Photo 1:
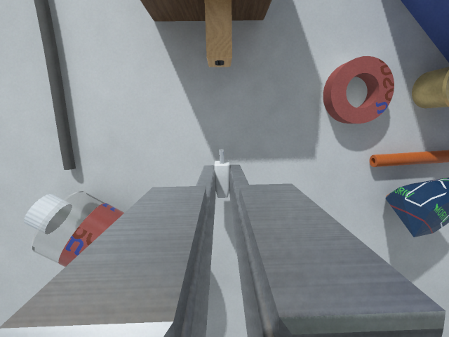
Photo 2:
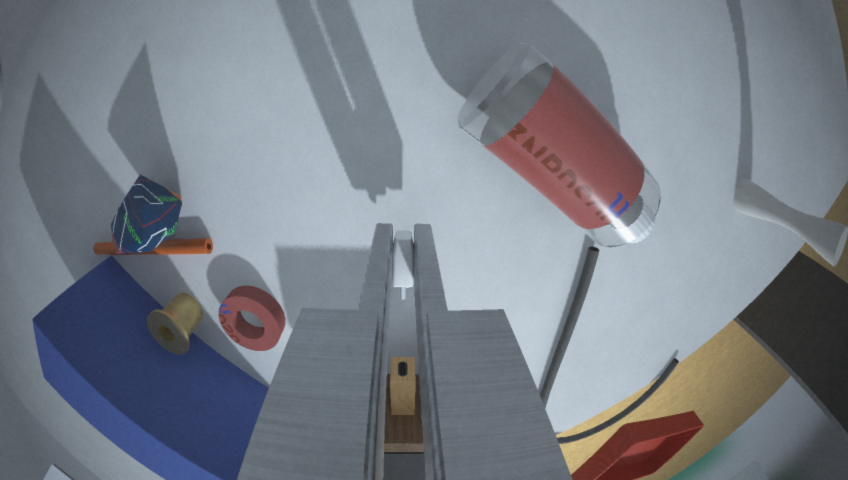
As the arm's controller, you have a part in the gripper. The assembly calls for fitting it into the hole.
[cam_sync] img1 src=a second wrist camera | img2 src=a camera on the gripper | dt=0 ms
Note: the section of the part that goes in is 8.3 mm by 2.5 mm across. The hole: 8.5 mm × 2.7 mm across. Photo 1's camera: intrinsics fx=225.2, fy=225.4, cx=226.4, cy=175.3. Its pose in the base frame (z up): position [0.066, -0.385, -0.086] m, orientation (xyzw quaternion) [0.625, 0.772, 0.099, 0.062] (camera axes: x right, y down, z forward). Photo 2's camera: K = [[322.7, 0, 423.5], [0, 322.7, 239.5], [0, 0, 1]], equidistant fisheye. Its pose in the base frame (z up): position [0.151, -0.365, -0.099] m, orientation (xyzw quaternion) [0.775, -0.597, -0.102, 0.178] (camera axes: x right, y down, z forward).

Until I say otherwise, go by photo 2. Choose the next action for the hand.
It's lined up and straight, so slide it straight in.
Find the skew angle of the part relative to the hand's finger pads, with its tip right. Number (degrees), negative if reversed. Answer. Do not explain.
0.0
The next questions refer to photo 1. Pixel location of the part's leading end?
(221, 149)
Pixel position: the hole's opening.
(219, 62)
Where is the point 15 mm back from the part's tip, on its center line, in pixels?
(222, 176)
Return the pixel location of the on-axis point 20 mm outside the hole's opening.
(220, 104)
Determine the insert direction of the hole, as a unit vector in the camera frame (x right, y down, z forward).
[-0.02, -0.97, -0.23]
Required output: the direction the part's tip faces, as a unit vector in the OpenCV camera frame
[-0.02, -0.97, -0.24]
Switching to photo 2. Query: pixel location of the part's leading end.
(402, 294)
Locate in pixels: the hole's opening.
(402, 368)
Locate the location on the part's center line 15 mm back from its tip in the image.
(403, 261)
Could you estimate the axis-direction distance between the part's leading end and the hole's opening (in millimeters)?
44.0
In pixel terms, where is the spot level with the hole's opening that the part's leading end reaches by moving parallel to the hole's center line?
(402, 368)
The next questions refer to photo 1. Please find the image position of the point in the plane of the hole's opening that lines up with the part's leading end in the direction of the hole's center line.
(219, 62)
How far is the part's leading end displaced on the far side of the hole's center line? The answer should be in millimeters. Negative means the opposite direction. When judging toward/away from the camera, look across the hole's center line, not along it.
0.0
